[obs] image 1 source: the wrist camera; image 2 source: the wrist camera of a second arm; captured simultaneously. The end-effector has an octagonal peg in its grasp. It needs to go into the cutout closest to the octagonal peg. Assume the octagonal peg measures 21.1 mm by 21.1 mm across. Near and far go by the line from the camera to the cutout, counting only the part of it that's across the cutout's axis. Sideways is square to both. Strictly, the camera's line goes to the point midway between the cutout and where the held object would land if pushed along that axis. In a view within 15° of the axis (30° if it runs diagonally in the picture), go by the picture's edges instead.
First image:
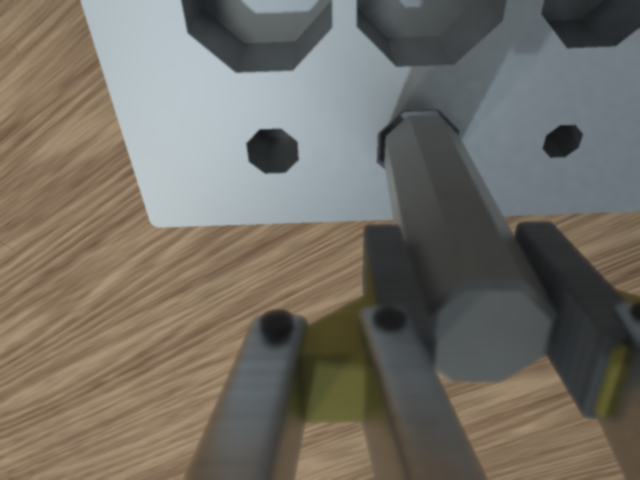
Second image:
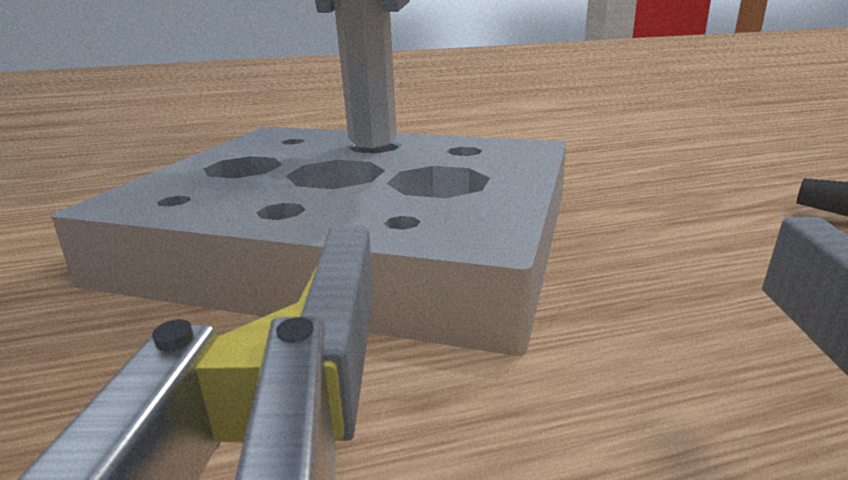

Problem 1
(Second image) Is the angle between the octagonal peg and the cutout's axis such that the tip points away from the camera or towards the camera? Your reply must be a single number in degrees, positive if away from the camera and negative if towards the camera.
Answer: 10
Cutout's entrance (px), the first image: (417, 146)
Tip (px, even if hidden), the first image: (420, 149)
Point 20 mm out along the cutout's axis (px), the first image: (428, 183)
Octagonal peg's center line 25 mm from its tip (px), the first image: (432, 184)
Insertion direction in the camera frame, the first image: [-0.01, -0.64, 0.76]
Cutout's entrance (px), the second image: (374, 146)
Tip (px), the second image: (372, 139)
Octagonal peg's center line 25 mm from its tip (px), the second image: (368, 87)
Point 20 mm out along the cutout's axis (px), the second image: (372, 103)
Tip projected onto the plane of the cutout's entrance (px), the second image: (373, 146)
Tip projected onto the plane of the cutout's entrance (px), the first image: (418, 143)
